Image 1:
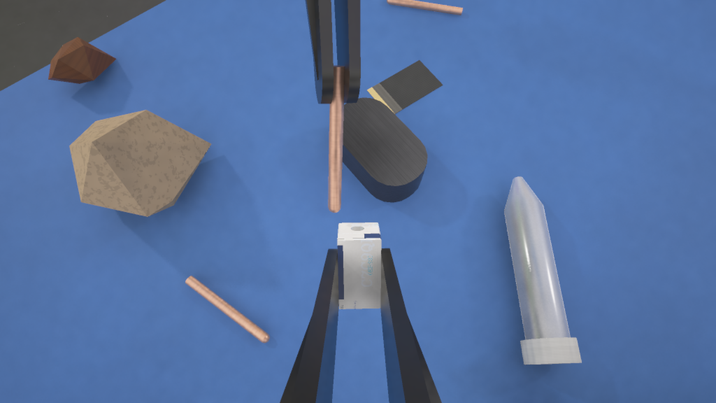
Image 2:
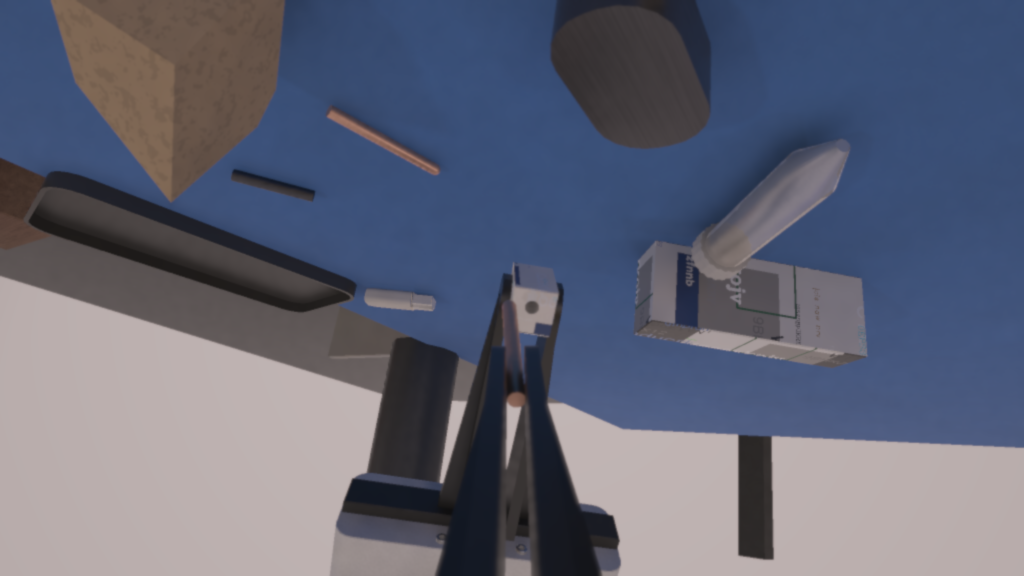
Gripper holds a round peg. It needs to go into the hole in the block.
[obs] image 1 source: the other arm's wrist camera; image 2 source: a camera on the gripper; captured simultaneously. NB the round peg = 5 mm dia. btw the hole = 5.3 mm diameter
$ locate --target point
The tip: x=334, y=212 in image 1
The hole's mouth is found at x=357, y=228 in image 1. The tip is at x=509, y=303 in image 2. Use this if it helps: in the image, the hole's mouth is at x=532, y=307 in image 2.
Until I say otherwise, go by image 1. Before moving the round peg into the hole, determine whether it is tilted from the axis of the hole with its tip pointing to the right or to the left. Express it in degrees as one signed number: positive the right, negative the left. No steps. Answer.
-2.7
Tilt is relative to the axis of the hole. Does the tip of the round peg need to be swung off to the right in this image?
Yes.
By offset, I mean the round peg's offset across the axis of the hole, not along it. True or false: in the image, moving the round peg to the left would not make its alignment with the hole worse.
False
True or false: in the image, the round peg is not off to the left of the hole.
False
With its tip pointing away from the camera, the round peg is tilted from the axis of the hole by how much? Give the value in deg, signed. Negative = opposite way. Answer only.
6.7
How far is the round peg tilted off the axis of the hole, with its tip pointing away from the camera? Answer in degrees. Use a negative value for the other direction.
6.7
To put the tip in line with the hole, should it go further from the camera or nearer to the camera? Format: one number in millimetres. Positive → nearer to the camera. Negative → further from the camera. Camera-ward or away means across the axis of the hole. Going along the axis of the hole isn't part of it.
2.5
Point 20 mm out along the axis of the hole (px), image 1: x=356, y=178
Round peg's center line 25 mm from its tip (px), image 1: x=335, y=150
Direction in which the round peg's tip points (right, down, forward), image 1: [-0.05, 0.92, 0.40]
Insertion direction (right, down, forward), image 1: [0.00, 0.96, 0.29]
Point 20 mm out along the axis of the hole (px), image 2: x=534, y=330
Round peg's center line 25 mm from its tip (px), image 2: x=512, y=342
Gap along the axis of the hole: 6.0 mm
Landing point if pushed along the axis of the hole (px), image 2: x=508, y=297
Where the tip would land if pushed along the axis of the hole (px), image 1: x=334, y=226
